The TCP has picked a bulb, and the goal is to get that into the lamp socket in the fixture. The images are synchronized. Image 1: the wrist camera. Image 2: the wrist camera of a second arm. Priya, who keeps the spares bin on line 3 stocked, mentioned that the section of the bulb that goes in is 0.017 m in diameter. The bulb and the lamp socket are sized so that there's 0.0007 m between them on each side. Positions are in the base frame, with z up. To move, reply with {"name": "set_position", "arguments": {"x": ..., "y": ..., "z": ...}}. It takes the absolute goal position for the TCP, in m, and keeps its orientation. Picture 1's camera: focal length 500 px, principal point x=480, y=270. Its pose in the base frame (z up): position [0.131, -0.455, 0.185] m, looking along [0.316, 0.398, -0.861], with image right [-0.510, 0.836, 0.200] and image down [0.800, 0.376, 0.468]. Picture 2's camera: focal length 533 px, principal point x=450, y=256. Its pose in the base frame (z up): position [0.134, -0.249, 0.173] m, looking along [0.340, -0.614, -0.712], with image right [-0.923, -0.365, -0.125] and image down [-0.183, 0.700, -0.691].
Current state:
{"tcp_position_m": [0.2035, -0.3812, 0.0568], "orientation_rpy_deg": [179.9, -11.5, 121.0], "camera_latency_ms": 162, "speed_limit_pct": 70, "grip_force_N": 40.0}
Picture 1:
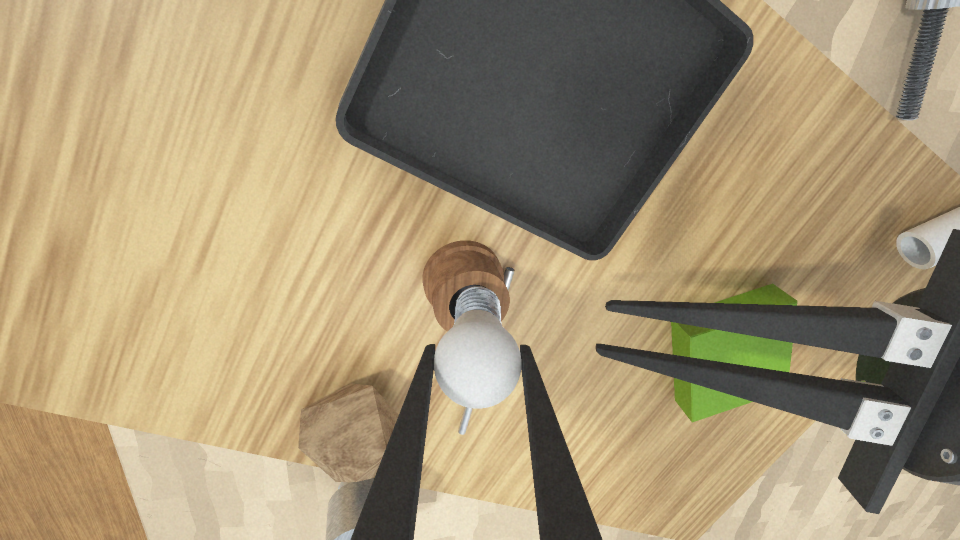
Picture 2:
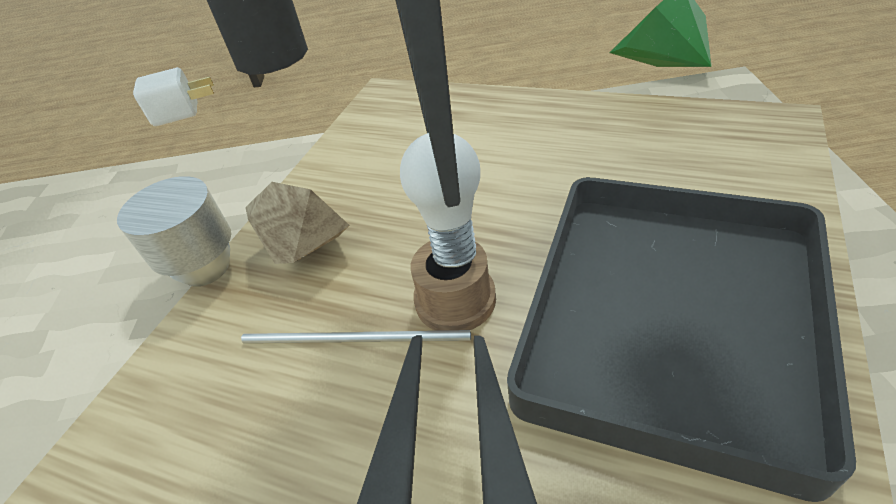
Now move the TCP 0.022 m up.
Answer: {"name": "set_position", "arguments": {"x": 0.2035, "y": -0.3812, "z": 0.0788}}
